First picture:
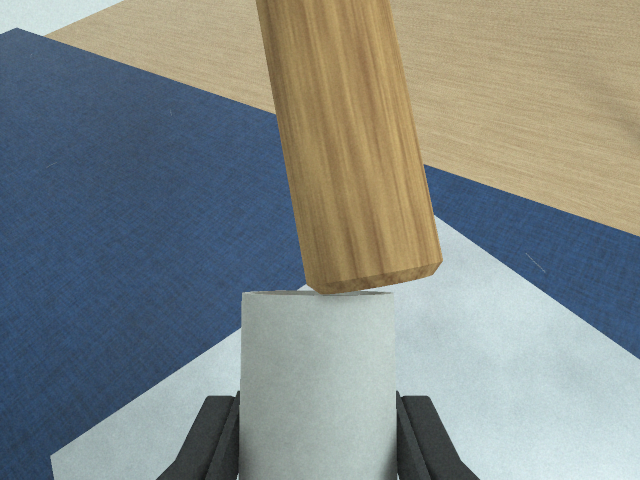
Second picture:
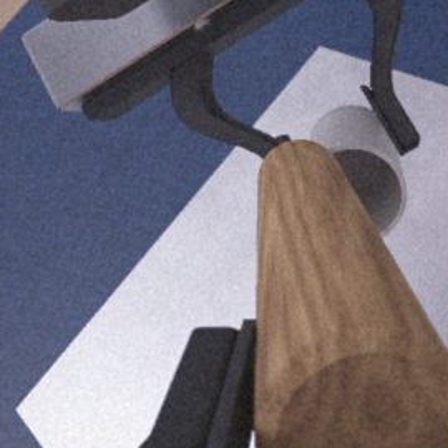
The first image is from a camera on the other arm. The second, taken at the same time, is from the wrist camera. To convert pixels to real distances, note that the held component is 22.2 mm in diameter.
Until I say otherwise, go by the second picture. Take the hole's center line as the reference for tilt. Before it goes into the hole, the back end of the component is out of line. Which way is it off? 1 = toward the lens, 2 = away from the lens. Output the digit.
1

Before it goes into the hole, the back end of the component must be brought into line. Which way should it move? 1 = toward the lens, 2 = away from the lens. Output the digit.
2

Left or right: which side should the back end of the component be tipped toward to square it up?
Left

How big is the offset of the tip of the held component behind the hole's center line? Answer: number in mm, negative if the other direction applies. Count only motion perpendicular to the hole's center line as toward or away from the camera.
-4.0

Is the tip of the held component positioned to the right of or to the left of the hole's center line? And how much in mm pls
Left, 14.7 mm

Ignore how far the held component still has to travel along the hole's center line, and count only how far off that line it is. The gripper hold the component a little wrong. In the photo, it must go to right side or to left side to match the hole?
Right side
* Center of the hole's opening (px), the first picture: [317, 292]
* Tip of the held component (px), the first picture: [375, 283]
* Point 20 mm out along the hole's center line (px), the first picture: [317, 192]
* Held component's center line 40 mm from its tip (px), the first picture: [330, 52]
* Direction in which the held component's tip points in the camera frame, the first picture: [0.18, 0.98, -0.07]
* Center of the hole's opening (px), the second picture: [353, 195]
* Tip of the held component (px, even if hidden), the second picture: [299, 179]
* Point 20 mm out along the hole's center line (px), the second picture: [354, 228]
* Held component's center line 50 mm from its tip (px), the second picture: [317, 246]
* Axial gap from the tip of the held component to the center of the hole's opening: 1.8 mm
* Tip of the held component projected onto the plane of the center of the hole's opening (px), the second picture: [299, 176]
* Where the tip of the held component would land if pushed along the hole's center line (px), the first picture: [375, 294]
